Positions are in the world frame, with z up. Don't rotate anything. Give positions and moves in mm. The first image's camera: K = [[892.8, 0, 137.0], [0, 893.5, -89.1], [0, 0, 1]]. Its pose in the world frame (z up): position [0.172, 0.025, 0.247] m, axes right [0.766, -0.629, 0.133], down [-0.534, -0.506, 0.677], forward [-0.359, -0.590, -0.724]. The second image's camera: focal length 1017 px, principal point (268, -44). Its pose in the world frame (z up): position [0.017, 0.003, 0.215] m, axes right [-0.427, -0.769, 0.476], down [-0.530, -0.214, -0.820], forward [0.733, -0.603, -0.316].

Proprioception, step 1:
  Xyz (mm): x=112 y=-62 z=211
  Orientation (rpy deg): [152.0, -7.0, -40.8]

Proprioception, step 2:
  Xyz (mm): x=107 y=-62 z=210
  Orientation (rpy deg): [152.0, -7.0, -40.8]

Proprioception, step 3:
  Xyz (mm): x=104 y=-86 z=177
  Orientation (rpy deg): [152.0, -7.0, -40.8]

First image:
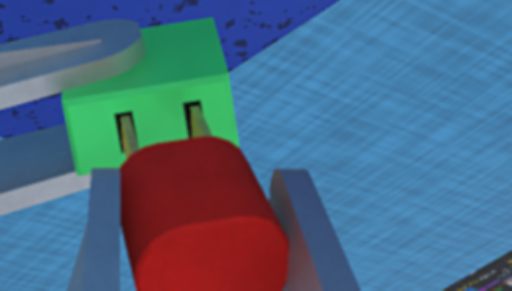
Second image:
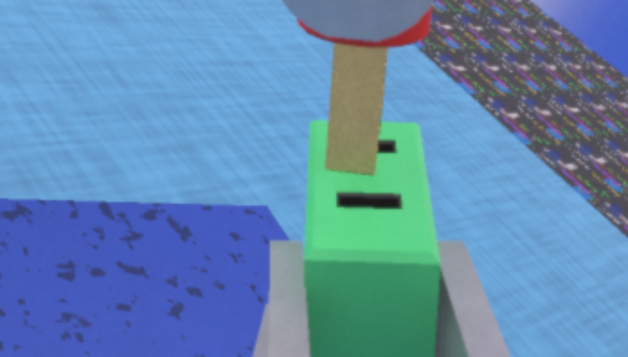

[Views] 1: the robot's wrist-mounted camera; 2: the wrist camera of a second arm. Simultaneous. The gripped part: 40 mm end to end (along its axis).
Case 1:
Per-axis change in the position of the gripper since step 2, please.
x=-3 y=-24 z=-33
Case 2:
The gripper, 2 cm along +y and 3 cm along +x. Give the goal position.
x=134 y=-66 z=177
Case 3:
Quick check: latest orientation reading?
[152.0, -7.0, -40.8]
